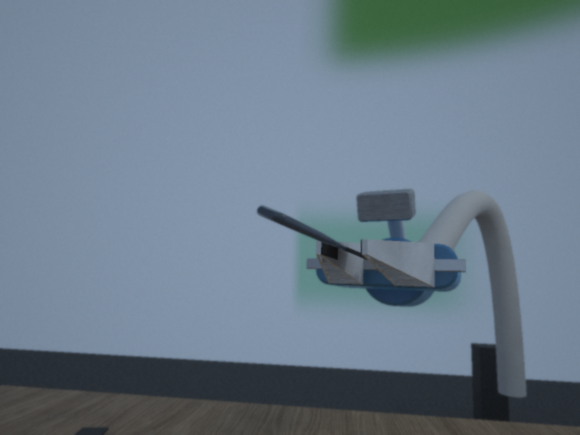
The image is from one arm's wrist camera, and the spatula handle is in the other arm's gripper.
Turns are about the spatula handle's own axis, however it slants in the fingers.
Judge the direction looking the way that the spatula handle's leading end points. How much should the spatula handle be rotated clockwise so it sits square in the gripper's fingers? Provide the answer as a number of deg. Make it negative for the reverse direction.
22
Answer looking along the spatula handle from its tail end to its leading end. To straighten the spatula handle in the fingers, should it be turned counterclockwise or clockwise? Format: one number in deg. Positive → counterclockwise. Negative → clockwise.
-22
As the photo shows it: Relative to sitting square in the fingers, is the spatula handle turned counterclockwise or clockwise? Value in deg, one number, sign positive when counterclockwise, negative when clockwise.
-22
